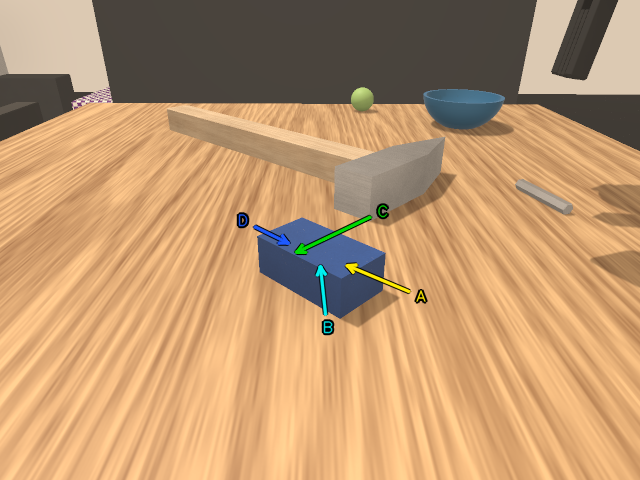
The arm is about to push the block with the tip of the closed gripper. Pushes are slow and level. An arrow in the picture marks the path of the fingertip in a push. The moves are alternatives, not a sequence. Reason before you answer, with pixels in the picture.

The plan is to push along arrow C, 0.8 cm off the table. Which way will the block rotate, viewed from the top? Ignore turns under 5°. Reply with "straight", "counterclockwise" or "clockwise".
Center of mass: (319, 263)
Path: (369, 217) to (296, 252)
Looking along the push, its line passes 1.7 cm right of the center of mass.
Pushing on the right turns it counterclockwise.
Answer: counterclockwise

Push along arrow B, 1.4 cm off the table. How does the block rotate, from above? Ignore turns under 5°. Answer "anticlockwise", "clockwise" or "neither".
Center of mass: (319, 263)
Path: (325, 314) to (320, 266)
The line of the push goes through the center of mass.
The fingertip meets that side 47° from head-on, so it slides along it, and the force ends up right of the center of mass.
That turns it counterclockwise.
Answer: anticlockwise
